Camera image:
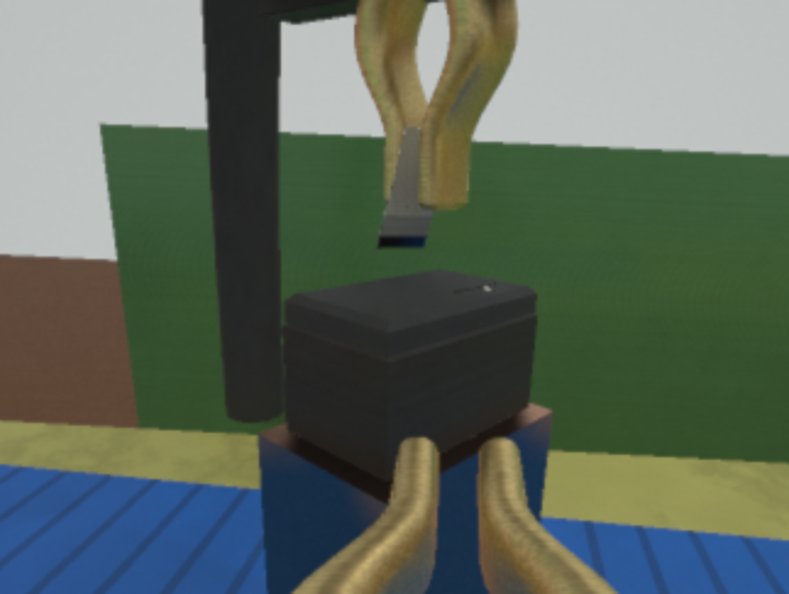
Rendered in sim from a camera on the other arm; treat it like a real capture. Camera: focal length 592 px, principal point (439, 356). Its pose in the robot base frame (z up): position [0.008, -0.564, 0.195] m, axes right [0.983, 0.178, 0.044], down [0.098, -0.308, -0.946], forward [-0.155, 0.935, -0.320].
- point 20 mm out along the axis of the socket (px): (480, 209)
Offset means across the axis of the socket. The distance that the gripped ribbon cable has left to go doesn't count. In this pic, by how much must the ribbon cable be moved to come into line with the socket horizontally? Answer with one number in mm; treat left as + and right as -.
-21.2 mm
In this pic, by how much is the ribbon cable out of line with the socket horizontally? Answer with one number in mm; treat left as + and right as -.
+21.2 mm
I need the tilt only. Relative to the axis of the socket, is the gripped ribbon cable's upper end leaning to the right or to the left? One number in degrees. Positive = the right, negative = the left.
14
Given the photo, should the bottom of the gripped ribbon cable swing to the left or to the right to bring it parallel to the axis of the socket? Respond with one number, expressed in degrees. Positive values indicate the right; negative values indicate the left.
14
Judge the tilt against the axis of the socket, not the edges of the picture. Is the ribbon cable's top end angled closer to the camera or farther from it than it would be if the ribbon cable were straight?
It's angled closer to the camera.
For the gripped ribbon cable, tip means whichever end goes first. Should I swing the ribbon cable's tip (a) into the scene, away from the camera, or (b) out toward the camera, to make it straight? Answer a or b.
b
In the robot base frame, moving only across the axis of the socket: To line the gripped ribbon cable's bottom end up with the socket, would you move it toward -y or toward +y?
-y
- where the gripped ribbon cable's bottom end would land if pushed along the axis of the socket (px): (400, 268)
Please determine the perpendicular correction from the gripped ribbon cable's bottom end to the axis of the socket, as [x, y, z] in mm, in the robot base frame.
[24.9, -18.5, 0.0]
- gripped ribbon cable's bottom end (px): (400, 247)
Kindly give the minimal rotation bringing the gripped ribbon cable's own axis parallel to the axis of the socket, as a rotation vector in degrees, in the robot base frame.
[-8, -15, 0]
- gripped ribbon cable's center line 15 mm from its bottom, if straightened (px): (401, 195)
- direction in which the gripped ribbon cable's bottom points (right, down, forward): [-0.28, 0.83, 0.48]
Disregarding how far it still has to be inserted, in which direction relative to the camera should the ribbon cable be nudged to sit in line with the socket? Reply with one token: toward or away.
toward
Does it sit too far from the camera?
Yes.
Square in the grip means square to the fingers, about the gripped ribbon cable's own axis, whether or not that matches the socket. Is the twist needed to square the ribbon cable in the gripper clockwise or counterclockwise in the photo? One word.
counterclockwise
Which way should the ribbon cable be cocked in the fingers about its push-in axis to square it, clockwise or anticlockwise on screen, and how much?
anticlockwise, 7°
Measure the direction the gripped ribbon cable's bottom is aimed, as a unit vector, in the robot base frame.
[-0.26, 0.14, -0.95]
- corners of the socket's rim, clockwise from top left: (451, 292), (494, 282), (497, 283), (455, 292)
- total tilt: 17 degrees
